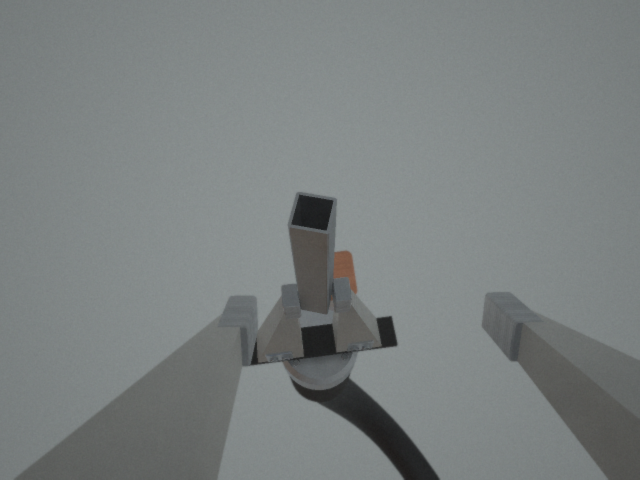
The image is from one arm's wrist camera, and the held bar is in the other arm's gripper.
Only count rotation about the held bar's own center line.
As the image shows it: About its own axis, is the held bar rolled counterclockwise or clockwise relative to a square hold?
clockwise
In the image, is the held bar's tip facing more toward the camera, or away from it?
toward
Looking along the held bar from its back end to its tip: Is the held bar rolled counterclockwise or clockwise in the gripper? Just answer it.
counterclockwise
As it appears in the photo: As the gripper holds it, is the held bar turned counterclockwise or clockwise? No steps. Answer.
clockwise
